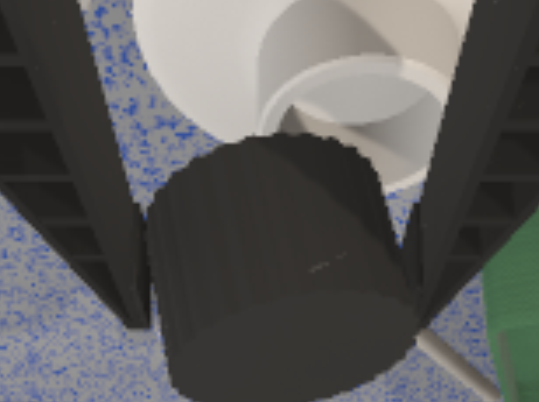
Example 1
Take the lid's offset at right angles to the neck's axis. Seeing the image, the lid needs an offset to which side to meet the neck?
The right
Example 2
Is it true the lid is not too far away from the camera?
No
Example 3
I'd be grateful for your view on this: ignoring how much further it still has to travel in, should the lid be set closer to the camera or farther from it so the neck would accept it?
closer
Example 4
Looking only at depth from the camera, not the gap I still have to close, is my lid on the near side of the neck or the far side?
It's on the far side.
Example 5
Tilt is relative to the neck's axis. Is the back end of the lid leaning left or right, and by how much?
Right, 11°
